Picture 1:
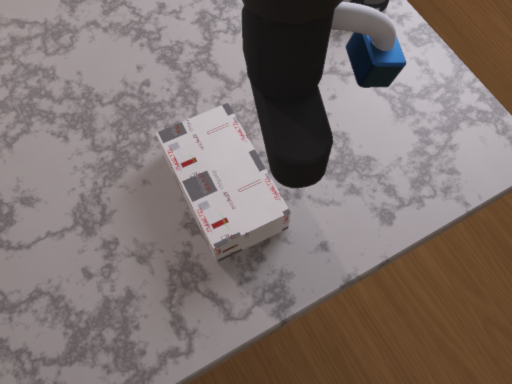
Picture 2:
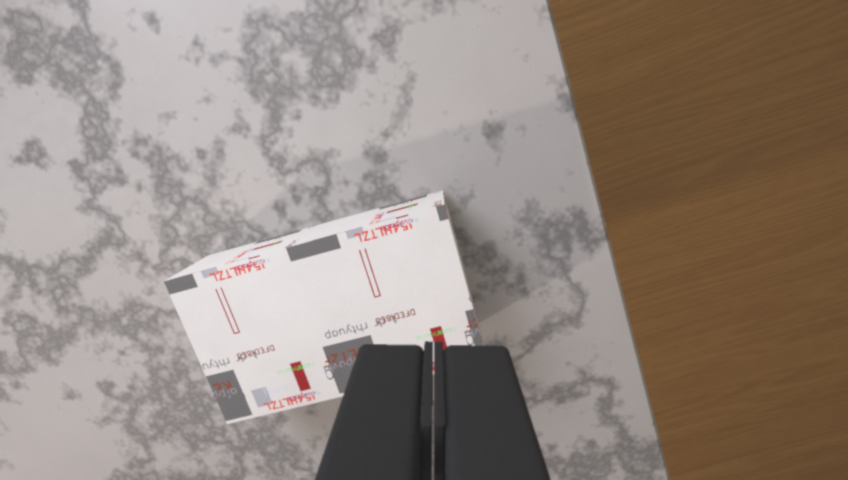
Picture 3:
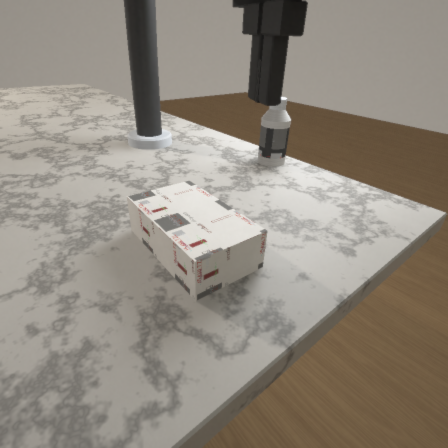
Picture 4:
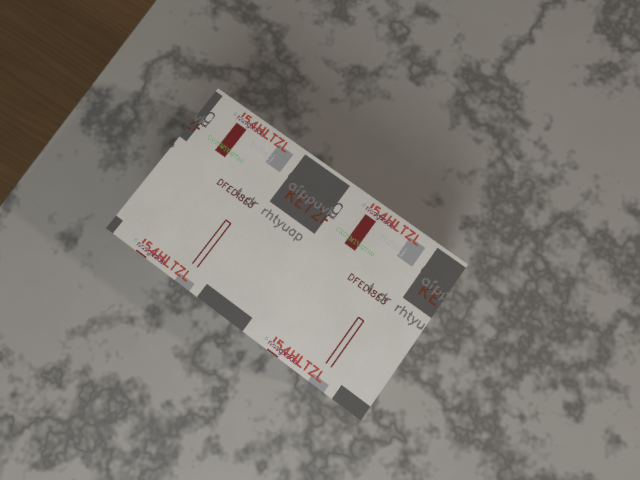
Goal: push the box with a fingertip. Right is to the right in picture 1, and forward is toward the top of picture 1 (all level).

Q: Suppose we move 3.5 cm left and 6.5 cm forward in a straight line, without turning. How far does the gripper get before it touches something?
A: All the way
